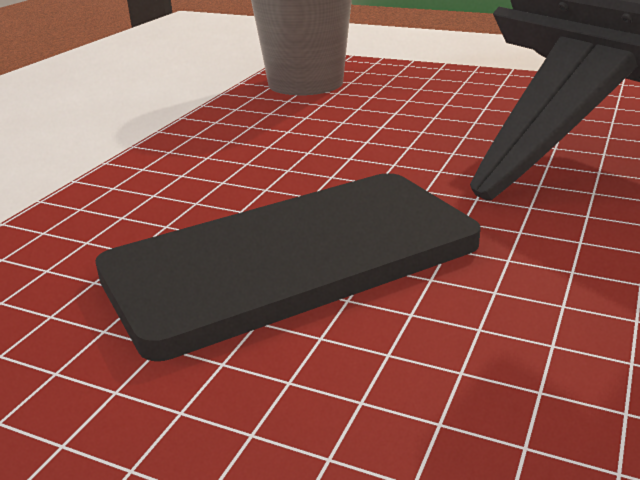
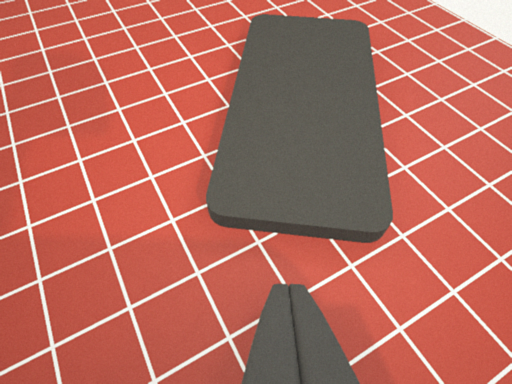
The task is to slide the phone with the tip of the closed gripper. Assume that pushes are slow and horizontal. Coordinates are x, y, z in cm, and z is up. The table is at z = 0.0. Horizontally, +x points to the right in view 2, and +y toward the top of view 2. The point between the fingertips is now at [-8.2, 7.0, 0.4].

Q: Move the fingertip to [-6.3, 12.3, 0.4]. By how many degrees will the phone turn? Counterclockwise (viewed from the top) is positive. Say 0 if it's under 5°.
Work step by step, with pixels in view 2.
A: The push goes from [288, 291] to [328, 167].
In view 2, it goes mostly up.
The center of mass is at [303, 100].
The push's line passes right of the center of mass.
Pushing up, right of the center of mass, turns it counterclockwise.
Answer: 7

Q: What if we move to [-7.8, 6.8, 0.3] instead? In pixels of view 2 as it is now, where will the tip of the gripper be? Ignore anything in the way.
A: [301, 300]

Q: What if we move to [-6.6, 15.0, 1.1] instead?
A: [315, 111]
